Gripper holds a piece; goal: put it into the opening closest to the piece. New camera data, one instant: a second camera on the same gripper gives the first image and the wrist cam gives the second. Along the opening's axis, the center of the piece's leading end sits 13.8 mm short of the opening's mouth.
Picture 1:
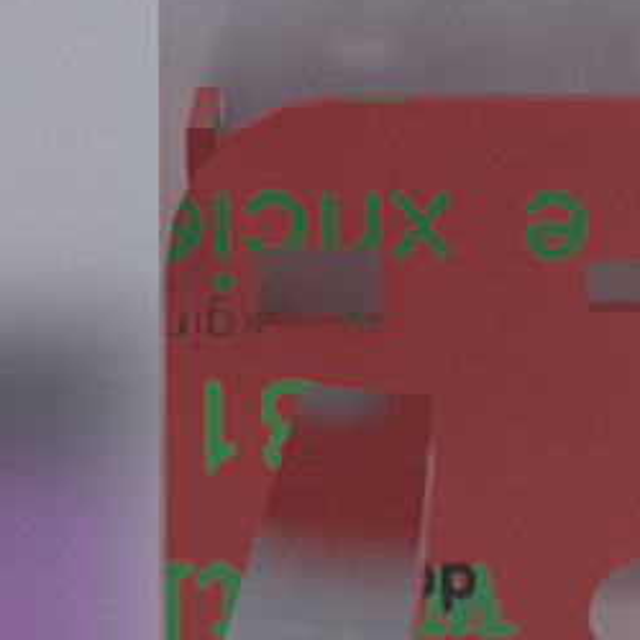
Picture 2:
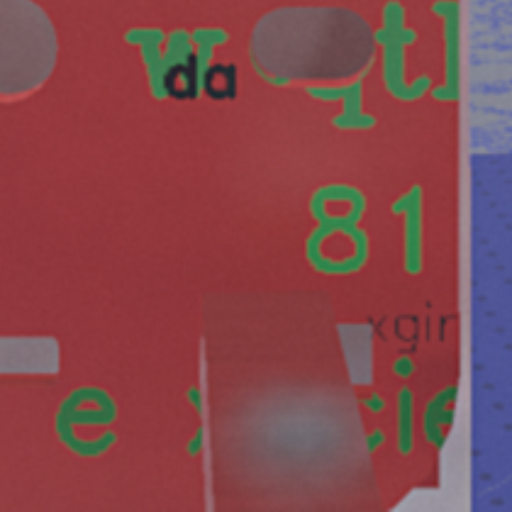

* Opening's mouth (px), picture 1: x=319, y=286
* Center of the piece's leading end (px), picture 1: x=367, y=431
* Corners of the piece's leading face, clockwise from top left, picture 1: x=302, y=385, x=435, y=395, x=433, y=477, x=300, y=466
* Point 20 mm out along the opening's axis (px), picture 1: x=323, y=357
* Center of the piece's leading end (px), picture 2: x=264, y=330
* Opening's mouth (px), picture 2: x=312, y=362
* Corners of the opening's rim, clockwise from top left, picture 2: x=253, y=324, x=372, y=324, x=372, y=399, x=253, y=399
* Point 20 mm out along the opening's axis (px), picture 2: x=305, y=454
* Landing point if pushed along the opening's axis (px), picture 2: x=272, y=276
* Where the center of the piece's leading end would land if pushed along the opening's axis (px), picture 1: x=361, y=376
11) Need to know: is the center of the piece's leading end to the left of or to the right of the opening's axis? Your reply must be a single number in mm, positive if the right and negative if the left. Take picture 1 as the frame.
3.5
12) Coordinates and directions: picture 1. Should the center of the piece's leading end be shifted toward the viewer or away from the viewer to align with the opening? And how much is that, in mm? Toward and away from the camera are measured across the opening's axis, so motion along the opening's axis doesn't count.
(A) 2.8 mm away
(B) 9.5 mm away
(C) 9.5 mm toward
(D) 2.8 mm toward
C
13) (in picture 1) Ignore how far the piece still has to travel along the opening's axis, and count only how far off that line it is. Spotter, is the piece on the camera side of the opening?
No
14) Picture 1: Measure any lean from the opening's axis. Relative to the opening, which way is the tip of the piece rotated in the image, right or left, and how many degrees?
Right, 7 degrees
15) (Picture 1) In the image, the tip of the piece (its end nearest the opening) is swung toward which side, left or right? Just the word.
right
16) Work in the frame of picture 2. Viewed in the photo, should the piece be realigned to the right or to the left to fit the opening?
Right
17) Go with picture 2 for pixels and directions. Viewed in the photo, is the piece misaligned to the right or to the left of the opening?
Left
